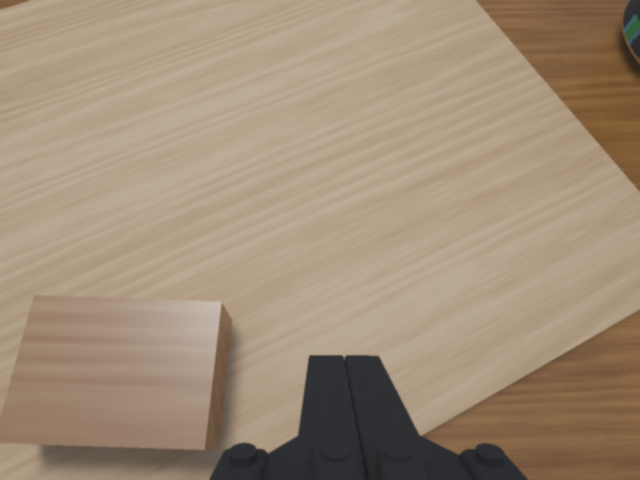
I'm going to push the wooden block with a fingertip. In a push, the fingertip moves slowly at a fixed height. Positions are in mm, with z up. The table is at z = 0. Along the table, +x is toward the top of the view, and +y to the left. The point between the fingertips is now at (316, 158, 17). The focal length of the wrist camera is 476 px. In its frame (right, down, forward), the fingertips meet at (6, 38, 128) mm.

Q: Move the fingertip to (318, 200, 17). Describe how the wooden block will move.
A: It slides along with almost no turn.

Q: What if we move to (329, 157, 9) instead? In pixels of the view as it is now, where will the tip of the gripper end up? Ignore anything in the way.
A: (343, 337)

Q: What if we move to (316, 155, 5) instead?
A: (351, 385)
